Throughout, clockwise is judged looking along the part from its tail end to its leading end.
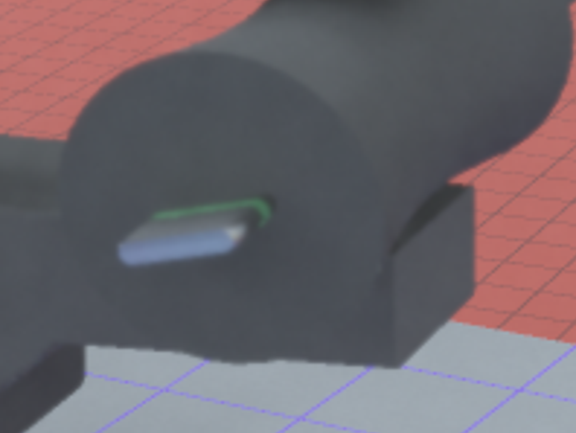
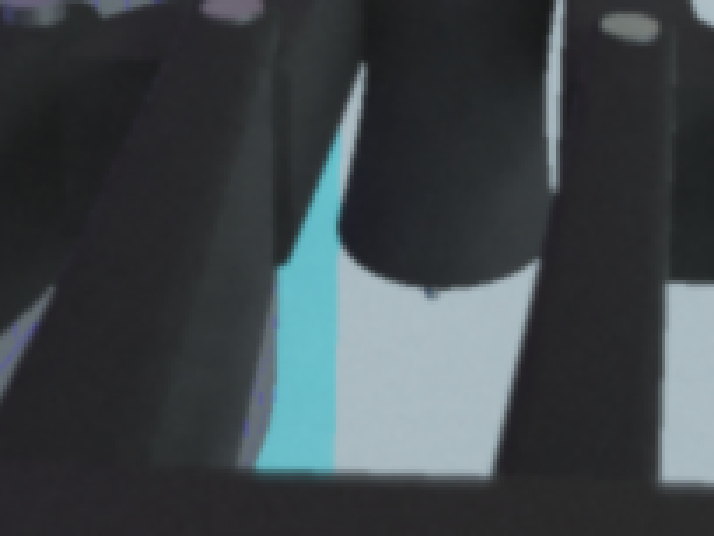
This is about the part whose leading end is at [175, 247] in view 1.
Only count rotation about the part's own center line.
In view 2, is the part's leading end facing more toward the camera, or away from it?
Away
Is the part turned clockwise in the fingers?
Yes
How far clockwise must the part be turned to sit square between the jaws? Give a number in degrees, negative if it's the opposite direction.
-14
